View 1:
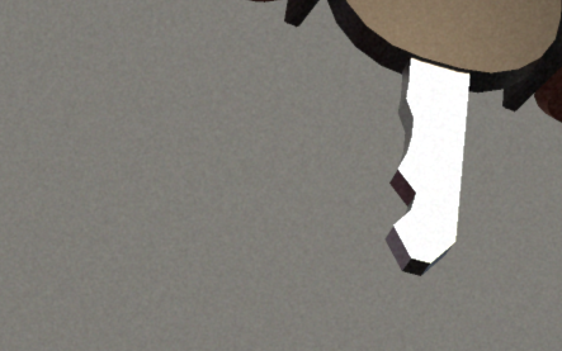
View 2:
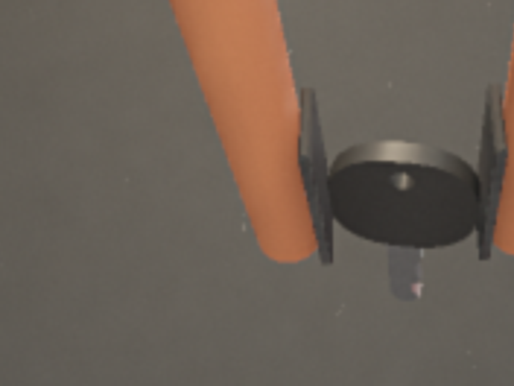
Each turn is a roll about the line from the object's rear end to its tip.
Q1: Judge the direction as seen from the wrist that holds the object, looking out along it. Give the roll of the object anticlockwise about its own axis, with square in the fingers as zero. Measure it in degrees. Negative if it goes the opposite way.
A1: -9
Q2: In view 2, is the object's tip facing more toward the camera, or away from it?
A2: away
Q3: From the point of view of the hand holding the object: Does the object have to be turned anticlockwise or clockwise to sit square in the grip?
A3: anticlockwise
